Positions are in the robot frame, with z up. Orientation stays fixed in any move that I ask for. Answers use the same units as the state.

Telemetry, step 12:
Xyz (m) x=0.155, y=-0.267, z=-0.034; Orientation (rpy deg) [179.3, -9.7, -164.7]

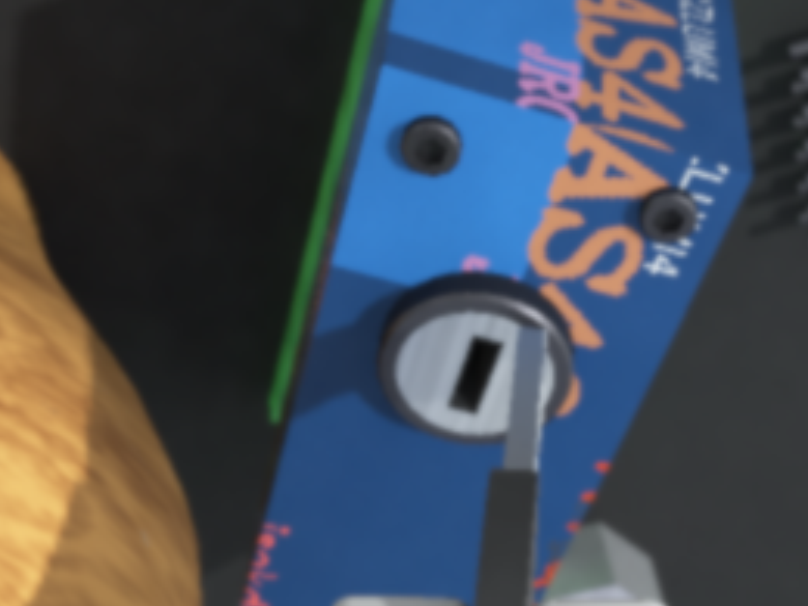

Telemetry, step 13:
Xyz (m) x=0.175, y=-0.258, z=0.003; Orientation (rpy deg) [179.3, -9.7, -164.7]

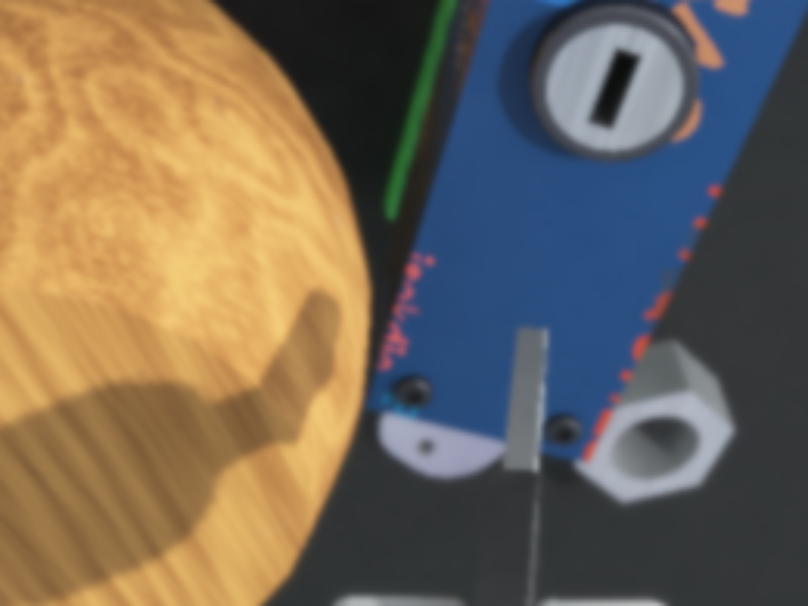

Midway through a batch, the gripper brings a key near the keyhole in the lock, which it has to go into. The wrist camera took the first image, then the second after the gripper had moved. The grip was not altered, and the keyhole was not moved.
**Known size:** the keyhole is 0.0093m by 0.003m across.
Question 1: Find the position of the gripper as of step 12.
x=0.155, y=-0.267, z=-0.034
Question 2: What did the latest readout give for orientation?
[179.3, -9.7, -164.7]
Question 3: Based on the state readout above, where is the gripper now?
x=0.175, y=-0.258, z=0.003
